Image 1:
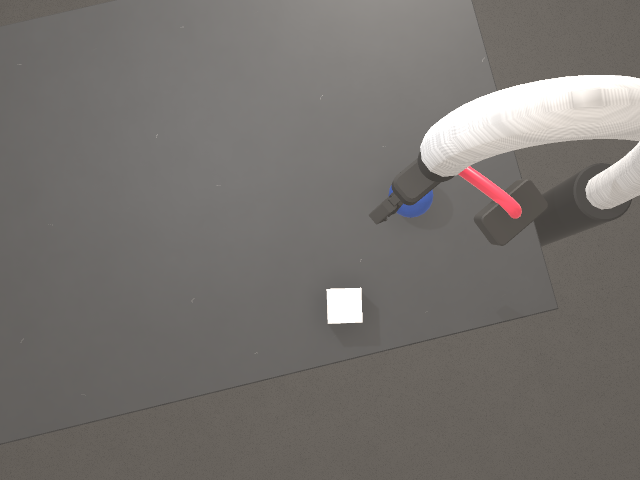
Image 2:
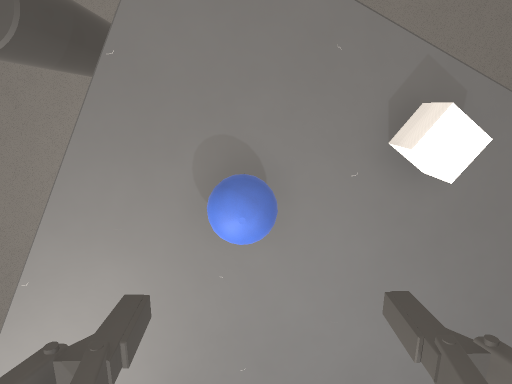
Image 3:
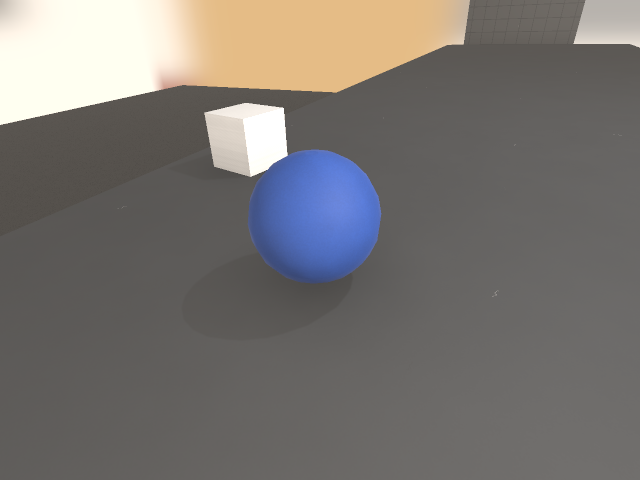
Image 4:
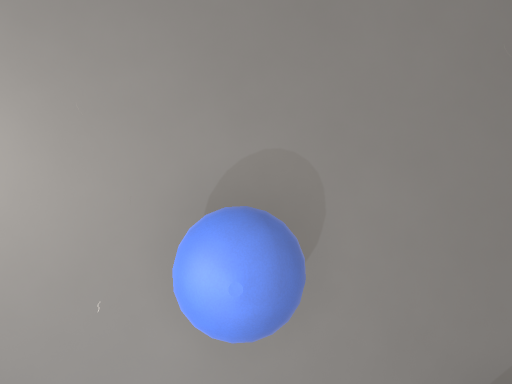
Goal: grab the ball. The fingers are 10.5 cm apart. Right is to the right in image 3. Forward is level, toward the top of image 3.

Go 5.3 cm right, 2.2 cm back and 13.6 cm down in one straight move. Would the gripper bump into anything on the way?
No.
